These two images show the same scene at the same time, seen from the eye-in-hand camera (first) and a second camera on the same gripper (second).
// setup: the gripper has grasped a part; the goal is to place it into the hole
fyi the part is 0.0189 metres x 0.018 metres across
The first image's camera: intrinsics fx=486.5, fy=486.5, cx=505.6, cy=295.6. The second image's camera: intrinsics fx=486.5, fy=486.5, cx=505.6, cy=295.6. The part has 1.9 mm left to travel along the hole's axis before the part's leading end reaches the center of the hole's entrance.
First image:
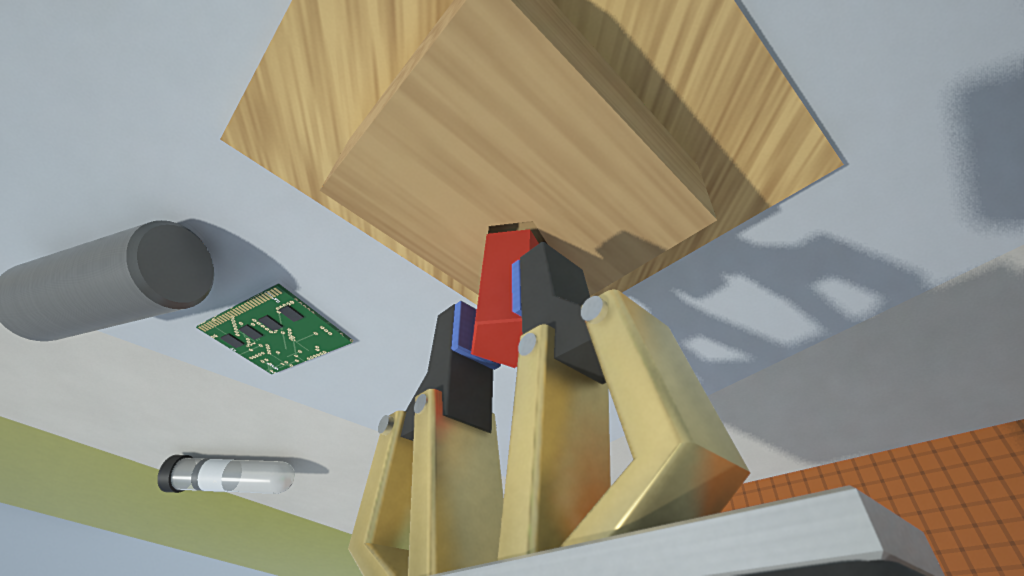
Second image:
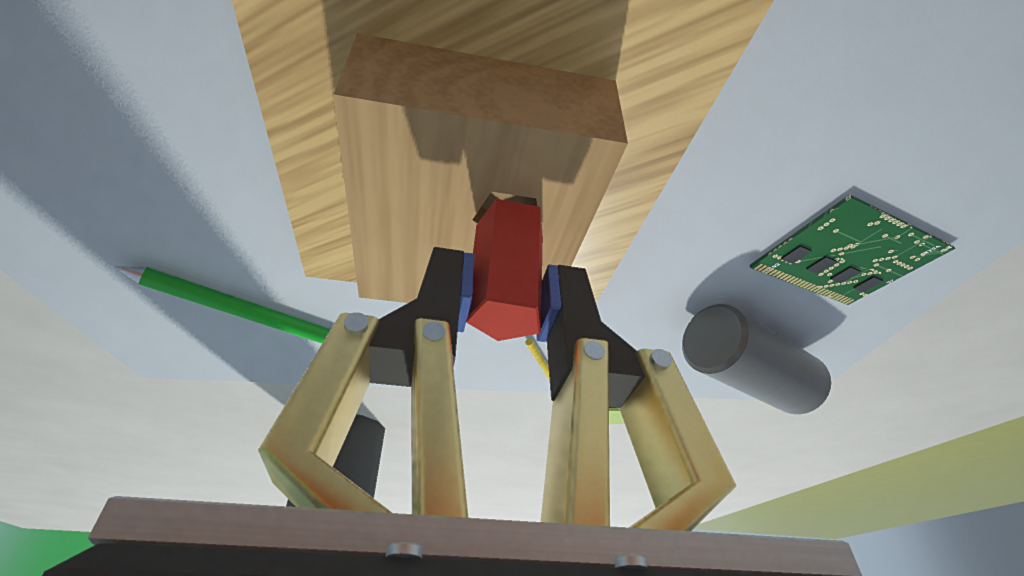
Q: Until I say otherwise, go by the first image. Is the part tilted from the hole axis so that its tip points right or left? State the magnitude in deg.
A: 1 degree left
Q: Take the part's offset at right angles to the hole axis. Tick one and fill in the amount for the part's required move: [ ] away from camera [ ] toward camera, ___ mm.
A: Toward camera, 0.9 mm
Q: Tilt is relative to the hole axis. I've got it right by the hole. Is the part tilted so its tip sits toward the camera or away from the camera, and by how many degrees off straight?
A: Tip away from the camera, 2°
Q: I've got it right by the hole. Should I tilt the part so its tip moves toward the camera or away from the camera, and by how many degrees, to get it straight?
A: Tip toward the camera, 2°
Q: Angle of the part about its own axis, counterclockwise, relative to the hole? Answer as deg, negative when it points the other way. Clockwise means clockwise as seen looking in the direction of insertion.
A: -1
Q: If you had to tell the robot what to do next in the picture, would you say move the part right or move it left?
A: I'd say move it right.
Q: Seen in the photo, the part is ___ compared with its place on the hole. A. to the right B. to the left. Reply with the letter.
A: B
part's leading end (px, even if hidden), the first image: (513, 253)
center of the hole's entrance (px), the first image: (516, 246)
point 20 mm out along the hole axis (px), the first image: (511, 299)
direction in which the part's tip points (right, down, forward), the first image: [0.05, -0.71, 0.70]
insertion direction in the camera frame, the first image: [0.08, -0.73, 0.68]
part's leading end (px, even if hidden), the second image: (512, 222)
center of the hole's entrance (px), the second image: (508, 216)
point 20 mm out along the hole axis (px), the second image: (506, 274)
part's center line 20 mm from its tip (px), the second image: (508, 280)
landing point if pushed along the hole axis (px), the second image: (512, 217)
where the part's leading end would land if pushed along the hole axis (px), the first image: (513, 248)
